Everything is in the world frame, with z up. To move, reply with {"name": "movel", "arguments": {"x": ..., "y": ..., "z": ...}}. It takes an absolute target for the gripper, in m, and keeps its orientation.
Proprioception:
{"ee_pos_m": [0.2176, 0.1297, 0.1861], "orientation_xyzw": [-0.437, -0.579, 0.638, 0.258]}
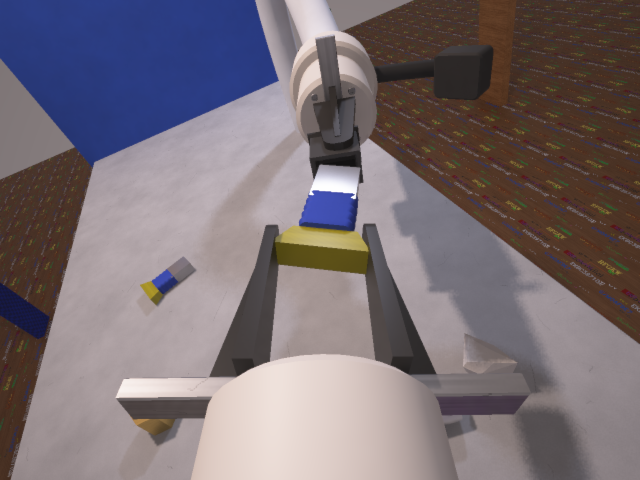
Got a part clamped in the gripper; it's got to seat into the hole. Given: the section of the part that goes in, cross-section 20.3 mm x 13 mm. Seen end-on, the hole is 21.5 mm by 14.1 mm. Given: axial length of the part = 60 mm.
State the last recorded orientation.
[-0.437, -0.579, 0.638, 0.258]
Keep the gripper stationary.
{"name": "movel", "arguments": {"x": 0.2176, "y": 0.1297, "z": 0.1861}}
